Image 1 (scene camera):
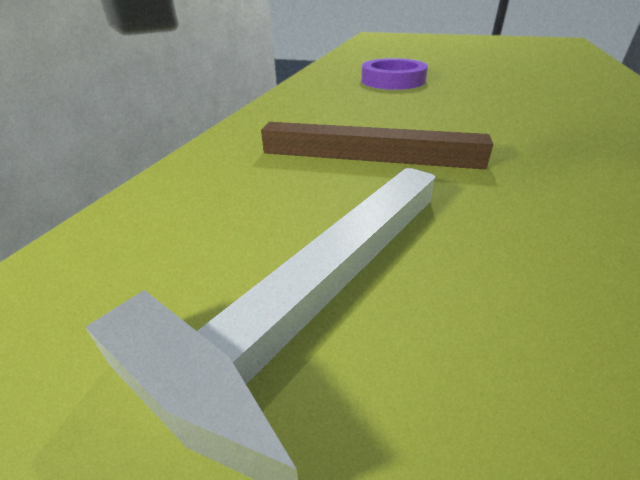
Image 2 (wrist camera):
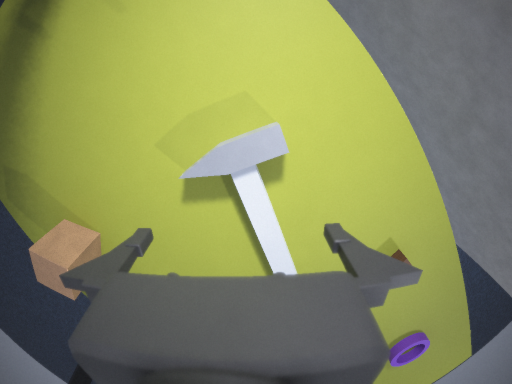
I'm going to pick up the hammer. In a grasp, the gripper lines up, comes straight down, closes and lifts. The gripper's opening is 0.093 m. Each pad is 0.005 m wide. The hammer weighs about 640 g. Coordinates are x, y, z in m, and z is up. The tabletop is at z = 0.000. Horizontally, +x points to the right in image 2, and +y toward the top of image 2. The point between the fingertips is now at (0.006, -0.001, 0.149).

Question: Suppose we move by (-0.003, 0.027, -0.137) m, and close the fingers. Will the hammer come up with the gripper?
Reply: No

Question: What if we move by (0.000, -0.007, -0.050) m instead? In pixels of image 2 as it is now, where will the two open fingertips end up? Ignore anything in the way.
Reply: (177, 207) and (304, 204)

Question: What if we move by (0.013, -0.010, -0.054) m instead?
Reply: (196, 209) and (320, 205)
